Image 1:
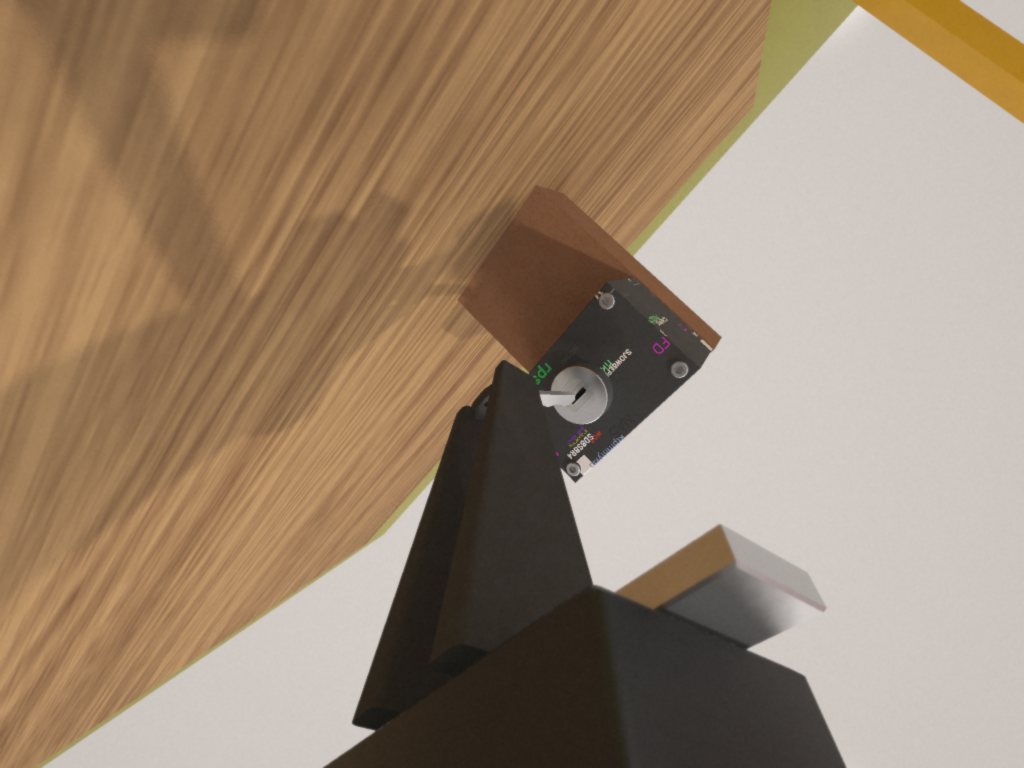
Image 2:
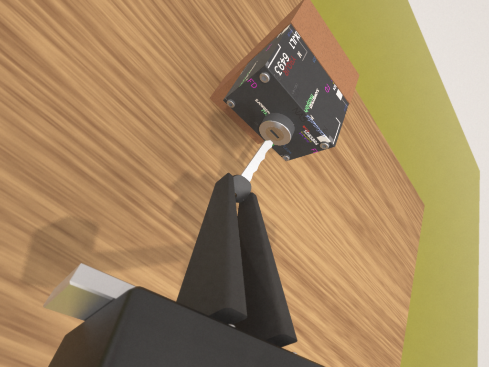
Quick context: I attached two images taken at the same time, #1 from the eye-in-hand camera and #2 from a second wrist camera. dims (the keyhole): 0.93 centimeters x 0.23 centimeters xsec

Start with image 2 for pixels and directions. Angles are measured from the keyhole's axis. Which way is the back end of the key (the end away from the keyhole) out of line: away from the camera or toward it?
Away from the camera
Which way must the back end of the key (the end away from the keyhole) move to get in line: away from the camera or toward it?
Toward it
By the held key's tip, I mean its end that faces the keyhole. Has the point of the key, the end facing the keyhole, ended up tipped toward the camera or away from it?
Toward the camera
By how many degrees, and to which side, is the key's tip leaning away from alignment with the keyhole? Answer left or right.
8.8 degrees, right
